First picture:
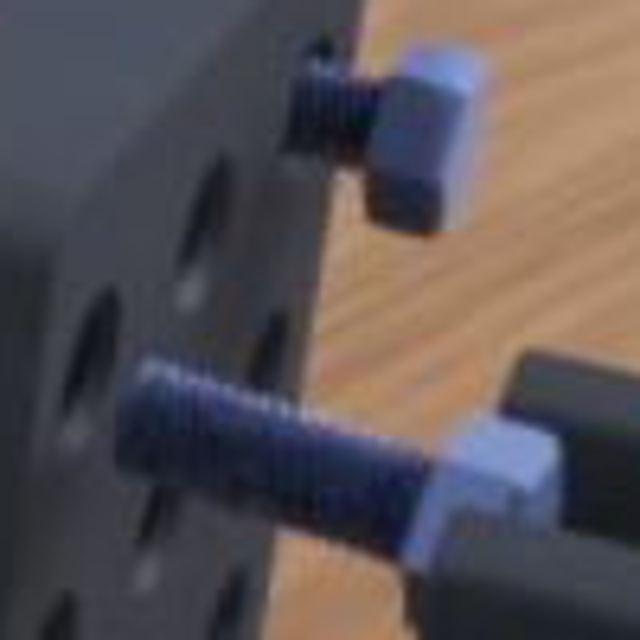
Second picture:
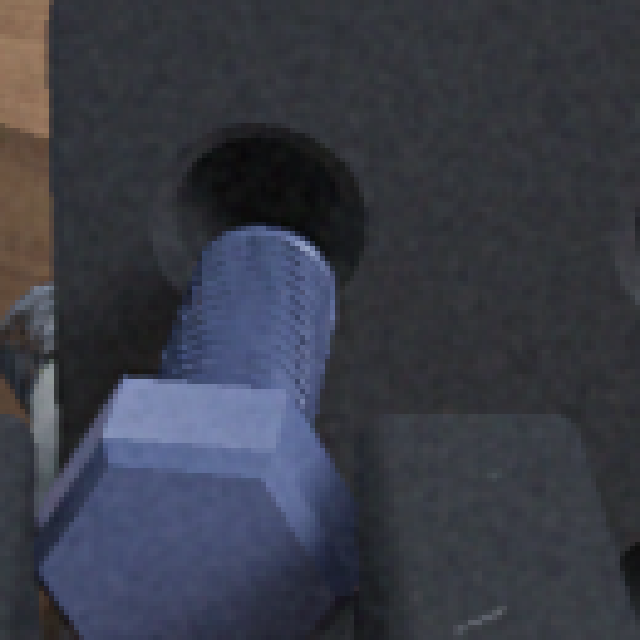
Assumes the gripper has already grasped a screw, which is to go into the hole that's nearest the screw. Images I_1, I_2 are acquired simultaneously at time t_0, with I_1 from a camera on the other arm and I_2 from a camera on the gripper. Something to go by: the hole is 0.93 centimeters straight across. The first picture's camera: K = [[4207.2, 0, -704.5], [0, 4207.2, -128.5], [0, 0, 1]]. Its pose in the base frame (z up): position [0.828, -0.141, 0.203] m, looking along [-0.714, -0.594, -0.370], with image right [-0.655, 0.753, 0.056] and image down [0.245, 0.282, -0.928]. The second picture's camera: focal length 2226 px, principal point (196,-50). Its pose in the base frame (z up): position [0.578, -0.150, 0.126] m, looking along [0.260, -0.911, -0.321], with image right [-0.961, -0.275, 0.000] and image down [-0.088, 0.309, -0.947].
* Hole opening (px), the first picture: (89,373)
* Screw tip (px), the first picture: (133,415)
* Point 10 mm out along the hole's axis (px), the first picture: (237,415)
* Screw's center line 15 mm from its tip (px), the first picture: (352,489)
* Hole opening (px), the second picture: (257,224)
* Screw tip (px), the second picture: (263,291)
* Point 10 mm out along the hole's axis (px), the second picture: (249,312)
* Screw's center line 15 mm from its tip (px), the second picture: (224,439)
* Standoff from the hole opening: 3.2 mm
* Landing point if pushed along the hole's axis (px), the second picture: (266,264)
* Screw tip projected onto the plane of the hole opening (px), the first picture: (87,401)
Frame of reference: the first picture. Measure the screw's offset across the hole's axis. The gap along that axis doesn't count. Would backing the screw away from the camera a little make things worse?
Yes
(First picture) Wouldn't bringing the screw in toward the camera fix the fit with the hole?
Yes
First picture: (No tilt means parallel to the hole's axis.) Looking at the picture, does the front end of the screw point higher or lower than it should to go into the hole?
higher
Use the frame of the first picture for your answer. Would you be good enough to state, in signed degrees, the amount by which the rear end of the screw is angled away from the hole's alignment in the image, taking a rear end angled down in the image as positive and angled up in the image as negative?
+2.4°
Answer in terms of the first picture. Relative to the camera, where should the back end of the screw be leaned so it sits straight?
Away from the camera
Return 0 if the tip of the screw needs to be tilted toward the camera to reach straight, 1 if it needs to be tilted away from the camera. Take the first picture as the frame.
0
